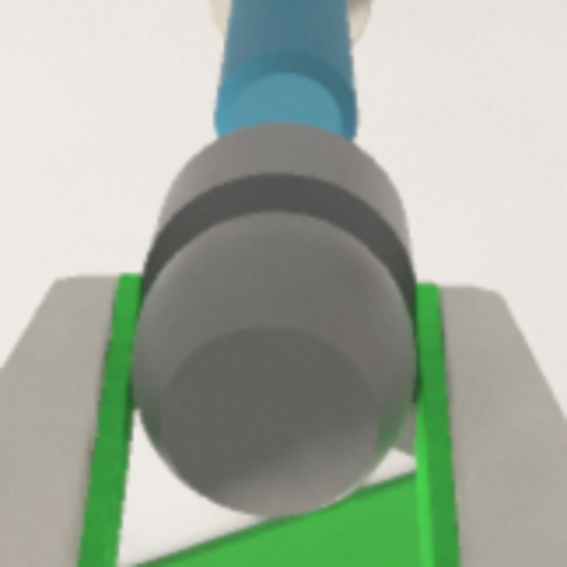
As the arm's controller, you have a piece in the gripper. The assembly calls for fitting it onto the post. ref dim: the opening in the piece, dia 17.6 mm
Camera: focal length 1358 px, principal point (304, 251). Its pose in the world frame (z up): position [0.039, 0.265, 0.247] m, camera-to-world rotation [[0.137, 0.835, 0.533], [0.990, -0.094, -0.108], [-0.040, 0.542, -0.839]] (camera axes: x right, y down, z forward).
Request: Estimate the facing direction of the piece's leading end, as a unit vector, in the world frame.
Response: [0.16, -0.05, -0.99]

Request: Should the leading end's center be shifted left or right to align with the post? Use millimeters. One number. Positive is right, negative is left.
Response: 0.0

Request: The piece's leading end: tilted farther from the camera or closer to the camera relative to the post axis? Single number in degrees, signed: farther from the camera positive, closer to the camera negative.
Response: 4

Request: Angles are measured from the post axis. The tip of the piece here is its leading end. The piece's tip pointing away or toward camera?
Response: away

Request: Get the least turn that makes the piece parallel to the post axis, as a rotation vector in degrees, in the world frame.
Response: [0, 4, 0]

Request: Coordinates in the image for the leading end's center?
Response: (283, 241)

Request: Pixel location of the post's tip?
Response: (286, 126)

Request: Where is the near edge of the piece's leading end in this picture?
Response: (286, 121)

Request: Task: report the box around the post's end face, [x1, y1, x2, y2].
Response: [230, 73, 341, 177]

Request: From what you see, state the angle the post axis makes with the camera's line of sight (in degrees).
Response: 22 deg

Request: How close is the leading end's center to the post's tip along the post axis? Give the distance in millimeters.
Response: 29.7 mm

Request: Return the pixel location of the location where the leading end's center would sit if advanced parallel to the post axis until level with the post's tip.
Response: (286, 124)
